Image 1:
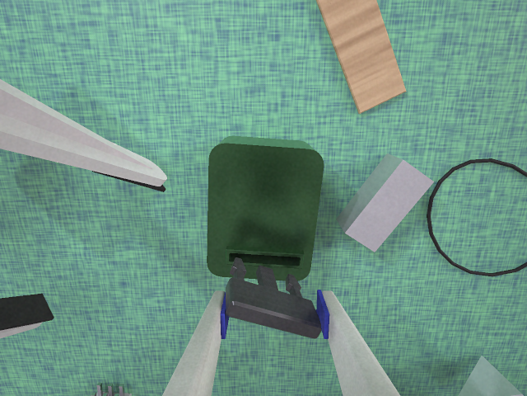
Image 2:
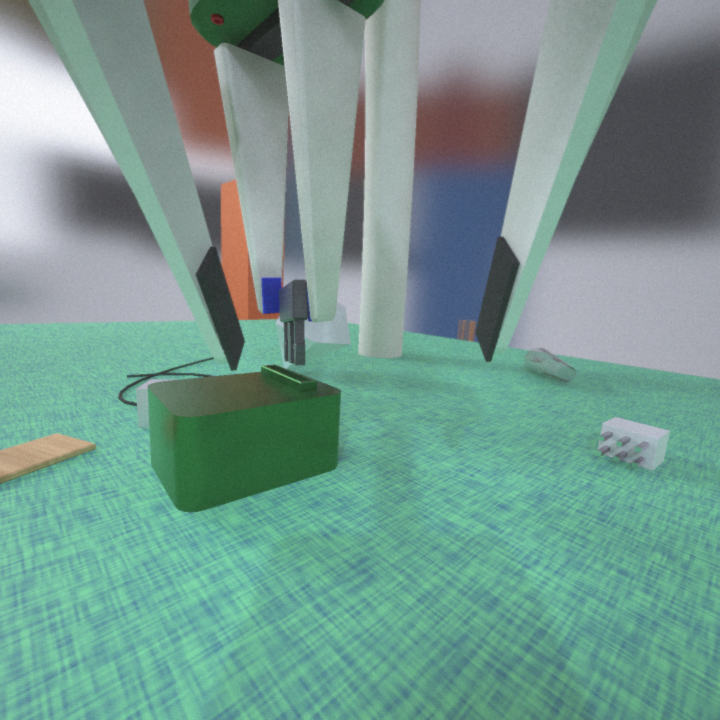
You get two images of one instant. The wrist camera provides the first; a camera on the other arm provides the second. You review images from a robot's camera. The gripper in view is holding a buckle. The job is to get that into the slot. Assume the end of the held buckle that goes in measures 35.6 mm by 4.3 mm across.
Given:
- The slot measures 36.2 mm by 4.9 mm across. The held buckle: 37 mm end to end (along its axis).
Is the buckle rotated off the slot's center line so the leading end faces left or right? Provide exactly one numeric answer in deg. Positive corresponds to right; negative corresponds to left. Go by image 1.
-7
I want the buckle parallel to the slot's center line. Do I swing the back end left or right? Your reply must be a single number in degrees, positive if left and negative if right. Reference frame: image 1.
7
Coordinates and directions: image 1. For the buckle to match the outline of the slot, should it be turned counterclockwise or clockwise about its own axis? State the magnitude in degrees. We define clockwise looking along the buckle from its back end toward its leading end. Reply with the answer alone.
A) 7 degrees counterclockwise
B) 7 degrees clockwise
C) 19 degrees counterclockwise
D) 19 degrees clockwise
C
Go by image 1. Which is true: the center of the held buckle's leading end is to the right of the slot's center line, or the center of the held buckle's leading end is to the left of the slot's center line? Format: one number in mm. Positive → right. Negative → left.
-0.3
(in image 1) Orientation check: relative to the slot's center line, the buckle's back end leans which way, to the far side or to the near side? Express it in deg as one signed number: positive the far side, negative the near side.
2
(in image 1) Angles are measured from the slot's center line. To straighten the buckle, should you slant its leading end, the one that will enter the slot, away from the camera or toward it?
away
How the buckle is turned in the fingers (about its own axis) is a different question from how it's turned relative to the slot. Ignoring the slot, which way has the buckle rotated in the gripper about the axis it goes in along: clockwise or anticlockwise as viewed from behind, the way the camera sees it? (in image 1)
clockwise
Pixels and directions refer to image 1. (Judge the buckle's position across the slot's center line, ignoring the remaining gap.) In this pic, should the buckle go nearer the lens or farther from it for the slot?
Nearer
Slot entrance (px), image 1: [264, 259]
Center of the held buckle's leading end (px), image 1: [264, 270]
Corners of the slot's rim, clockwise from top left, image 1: [229, 252], [300, 257], [299, 266], [228, 261]
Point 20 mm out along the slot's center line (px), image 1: [264, 281]
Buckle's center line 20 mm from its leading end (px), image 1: [269, 294]
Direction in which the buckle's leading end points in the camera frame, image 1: [-0.13, -0.32, 0.94]
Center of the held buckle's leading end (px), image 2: [294, 363]
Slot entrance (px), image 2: [287, 372]
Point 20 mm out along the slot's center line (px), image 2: [288, 330]
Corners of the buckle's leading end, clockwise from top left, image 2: [284, 360], [292, 360], [305, 365], [295, 365]
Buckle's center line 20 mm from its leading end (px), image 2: [293, 321]
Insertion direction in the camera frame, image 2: [-0.05, 0.98, 0.18]
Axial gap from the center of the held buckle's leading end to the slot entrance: 4.4 mm
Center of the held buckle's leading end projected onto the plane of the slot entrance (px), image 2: [293, 371]
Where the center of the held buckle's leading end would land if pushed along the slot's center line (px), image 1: [264, 265]
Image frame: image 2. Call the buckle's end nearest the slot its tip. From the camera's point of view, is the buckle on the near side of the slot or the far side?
The far side.
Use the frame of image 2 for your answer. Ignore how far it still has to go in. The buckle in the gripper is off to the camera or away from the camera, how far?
Away from the camera, 1.7 mm.
